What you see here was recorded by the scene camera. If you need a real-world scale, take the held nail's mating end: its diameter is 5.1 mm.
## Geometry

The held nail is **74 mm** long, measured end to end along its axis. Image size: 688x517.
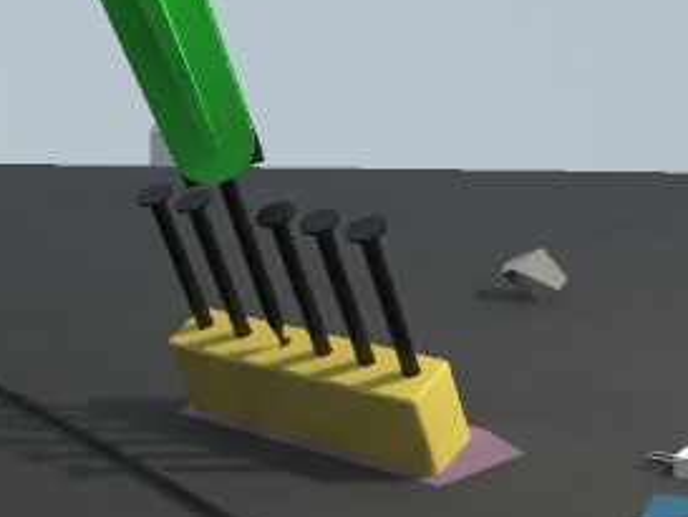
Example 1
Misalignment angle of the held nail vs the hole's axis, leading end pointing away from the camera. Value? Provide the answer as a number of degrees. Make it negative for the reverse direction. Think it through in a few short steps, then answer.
Leading end at (282, 342)
50 mm back along its center line: (231, 194)
If it were straight, that would be at (231, 202)
The difference has a component of 8.6 px farther from the camera
At about 1.66 px/mm, that's 8.6 / 1.66 = 5.2 mm
Its back end leans asin(5.2 / 50) = 6° that way, so its leading end points closer to the camera
Answer: -6
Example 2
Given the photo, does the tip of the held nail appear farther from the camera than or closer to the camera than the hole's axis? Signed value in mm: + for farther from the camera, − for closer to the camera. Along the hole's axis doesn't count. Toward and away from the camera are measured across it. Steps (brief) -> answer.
Leading end at (282, 342), hole at (282, 342)
Gap along the axis ≈ 0.9 mm
Pushed straight in, it lands at (283, 344)
Its miss has a component of 2.3 px closer to the camera
Scale that way ≈ 1.85 px/mm
Offset = 2.3 / 1.85 = 1.2 mm
Answer: -1.2
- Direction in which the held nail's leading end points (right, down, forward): [0.31, 0.85, 0.42]
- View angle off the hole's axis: 57 deg
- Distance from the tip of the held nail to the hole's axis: 1.3 mm
